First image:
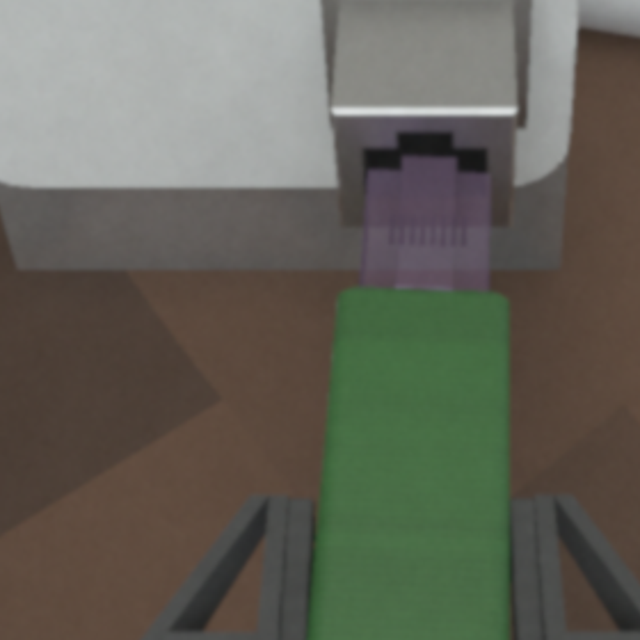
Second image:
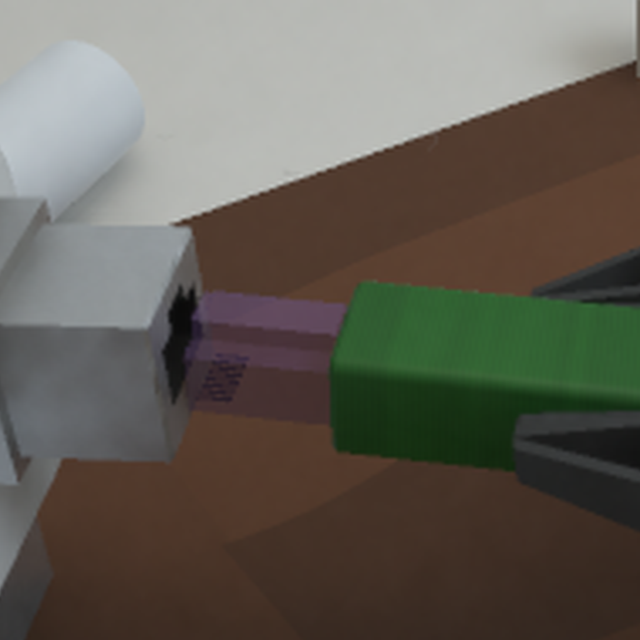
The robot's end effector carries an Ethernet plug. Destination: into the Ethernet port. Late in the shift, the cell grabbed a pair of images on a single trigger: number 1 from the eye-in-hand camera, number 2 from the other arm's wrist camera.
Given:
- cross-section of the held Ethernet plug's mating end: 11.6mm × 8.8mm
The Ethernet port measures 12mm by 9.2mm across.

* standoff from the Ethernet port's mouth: 1 mm

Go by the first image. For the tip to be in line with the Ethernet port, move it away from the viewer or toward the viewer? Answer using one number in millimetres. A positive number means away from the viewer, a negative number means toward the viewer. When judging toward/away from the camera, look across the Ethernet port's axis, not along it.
-1

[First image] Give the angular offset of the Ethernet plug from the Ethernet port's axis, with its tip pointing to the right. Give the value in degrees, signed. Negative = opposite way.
+1
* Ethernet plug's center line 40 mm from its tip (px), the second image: (592, 390)
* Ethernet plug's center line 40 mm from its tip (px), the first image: (411, 593)
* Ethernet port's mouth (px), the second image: (183, 343)
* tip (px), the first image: (428, 191)
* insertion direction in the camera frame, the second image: [-0.99, -0.03, 0.12]

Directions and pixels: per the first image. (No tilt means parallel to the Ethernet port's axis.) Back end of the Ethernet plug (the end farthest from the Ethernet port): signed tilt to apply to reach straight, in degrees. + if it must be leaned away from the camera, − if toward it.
-4°
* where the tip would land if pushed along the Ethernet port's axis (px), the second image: (186, 349)
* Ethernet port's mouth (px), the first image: (425, 172)
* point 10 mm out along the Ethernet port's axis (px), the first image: (423, 253)
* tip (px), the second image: (200, 349)
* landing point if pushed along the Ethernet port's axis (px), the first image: (429, 180)
